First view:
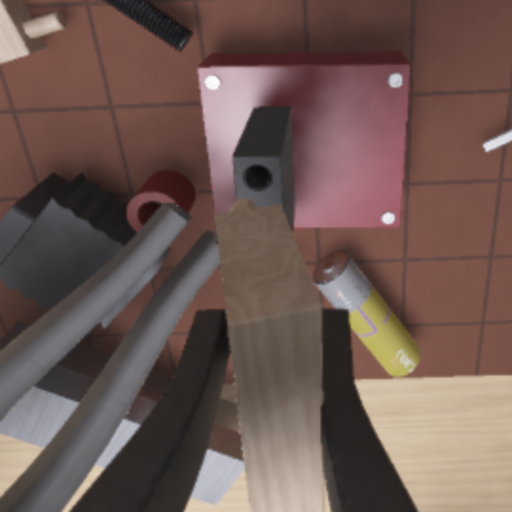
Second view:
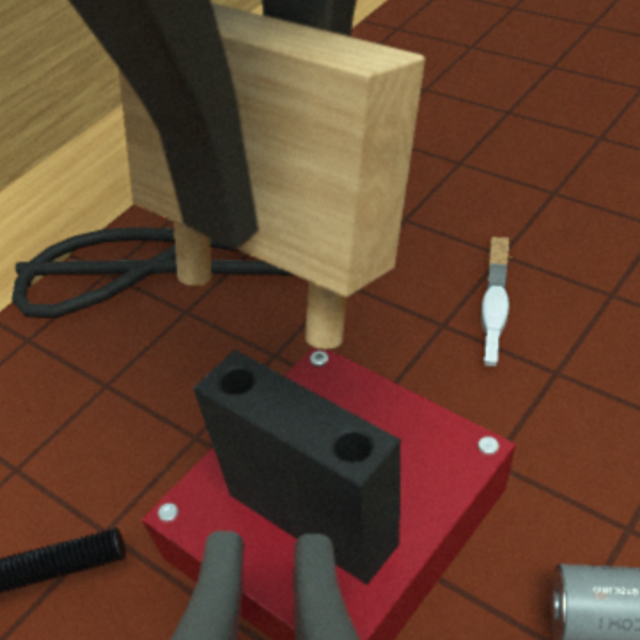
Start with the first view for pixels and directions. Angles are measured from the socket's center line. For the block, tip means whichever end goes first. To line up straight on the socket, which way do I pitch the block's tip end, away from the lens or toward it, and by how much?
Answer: Toward the lens, 5°
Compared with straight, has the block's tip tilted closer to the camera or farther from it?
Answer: Farther from the camera.
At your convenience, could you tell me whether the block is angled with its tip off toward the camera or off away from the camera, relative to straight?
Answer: Away
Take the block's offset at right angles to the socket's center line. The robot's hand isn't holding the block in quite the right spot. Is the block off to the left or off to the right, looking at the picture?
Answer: It's off to the left.
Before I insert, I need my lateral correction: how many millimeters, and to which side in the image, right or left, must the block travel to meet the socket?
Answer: 1 mm, right
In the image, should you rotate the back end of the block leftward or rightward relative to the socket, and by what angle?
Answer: Leftward, 15°
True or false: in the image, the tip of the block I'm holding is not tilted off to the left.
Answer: False
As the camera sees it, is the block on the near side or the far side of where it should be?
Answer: the near side
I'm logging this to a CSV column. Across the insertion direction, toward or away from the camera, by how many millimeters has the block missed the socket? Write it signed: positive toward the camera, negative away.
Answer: 5
